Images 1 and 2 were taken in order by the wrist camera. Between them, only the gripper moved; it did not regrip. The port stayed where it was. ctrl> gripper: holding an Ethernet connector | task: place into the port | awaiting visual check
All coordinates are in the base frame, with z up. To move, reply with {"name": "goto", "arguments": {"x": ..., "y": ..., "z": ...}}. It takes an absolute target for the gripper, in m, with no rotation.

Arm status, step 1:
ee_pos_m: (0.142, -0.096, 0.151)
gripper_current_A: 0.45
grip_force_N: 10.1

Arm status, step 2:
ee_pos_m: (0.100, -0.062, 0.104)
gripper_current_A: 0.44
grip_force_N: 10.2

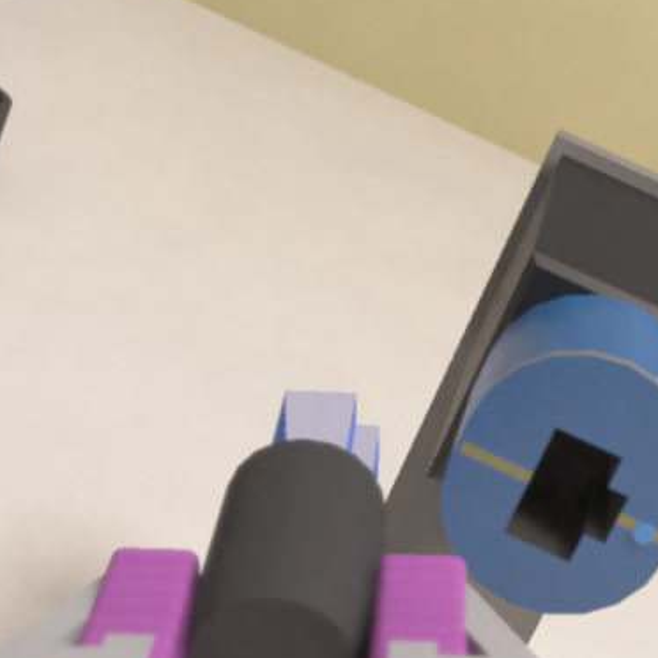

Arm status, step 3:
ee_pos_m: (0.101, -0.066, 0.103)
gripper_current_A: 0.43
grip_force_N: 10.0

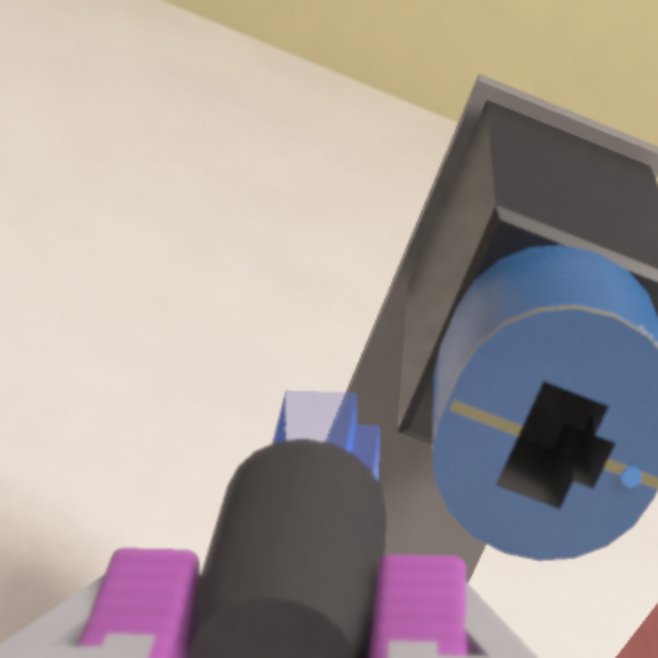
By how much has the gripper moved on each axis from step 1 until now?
(-0.041, 0.030, -0.048)
